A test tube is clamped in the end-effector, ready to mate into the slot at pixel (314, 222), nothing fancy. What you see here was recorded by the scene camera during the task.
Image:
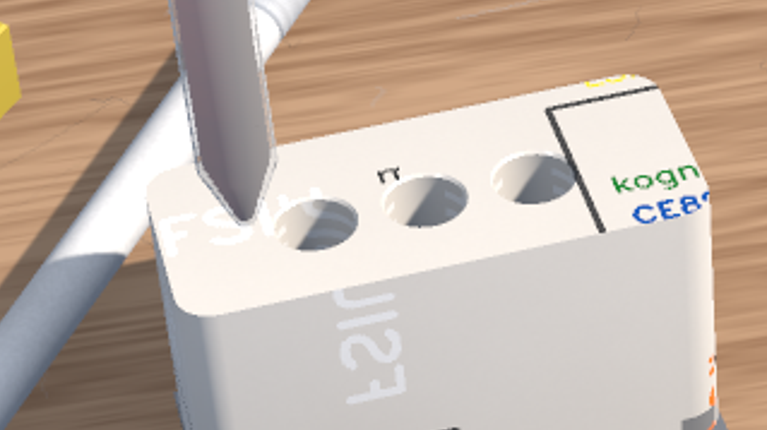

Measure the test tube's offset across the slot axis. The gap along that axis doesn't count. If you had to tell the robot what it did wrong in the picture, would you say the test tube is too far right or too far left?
I'd say it's too far left.

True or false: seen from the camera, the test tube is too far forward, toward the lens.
True

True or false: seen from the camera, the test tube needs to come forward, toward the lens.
False

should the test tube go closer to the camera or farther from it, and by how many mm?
farther from the camera, 13.0 mm
